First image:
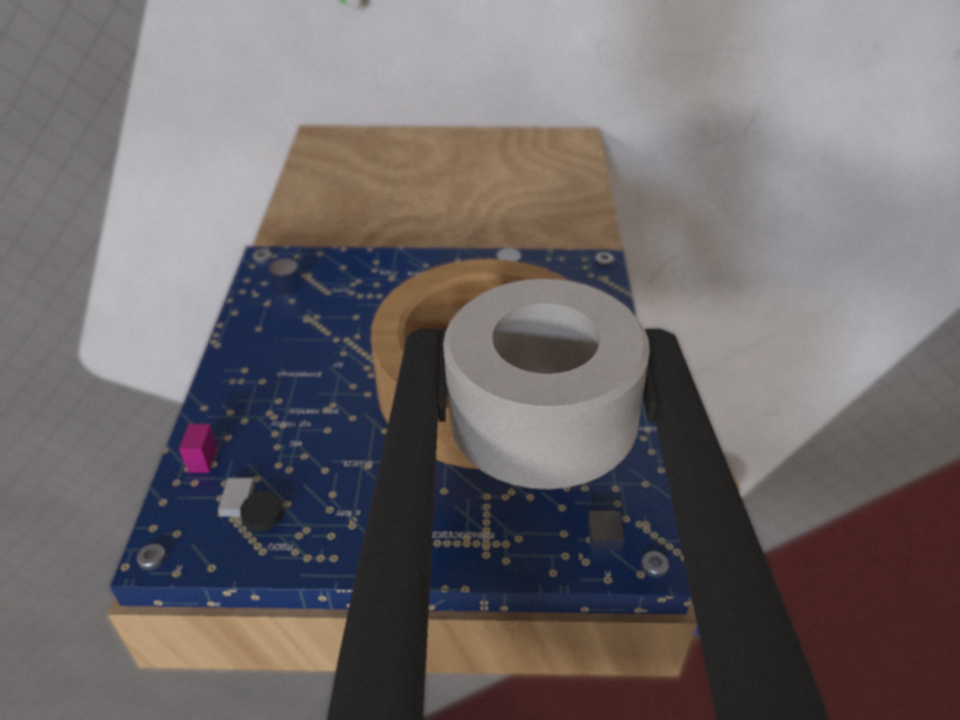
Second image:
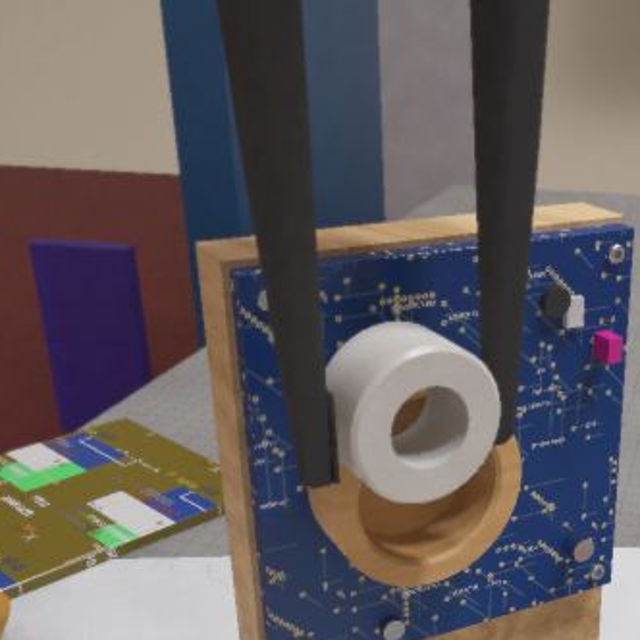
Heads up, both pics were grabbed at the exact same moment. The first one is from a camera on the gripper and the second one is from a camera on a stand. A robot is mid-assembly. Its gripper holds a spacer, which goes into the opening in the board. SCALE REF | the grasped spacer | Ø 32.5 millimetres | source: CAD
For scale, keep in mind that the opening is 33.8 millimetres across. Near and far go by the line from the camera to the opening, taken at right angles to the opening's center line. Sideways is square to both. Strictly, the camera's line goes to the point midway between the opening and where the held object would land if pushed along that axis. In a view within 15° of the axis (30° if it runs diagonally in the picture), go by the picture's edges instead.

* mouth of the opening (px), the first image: x=488, y=327
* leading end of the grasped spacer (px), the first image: x=543, y=414
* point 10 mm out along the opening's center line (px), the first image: x=489, y=287
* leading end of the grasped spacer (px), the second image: x=390, y=398
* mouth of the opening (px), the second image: x=431, y=493
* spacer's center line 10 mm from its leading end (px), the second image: x=412, y=414
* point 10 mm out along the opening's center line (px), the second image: x=452, y=511
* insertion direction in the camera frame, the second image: [-0.49, -0.37, 0.79]
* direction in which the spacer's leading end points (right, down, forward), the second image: [-0.52, -0.37, 0.77]
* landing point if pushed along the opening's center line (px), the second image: x=387, y=396
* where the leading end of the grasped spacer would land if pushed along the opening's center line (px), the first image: x=542, y=419
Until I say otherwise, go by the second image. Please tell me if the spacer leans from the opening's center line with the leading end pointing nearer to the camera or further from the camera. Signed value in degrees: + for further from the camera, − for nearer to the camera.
-1
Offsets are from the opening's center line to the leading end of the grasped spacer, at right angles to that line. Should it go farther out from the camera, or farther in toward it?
Farther out from the camera, 24.4 mm.
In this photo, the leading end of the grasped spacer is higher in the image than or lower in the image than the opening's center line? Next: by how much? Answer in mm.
9.7 mm higher
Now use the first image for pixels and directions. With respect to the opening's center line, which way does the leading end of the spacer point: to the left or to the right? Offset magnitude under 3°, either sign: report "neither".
neither
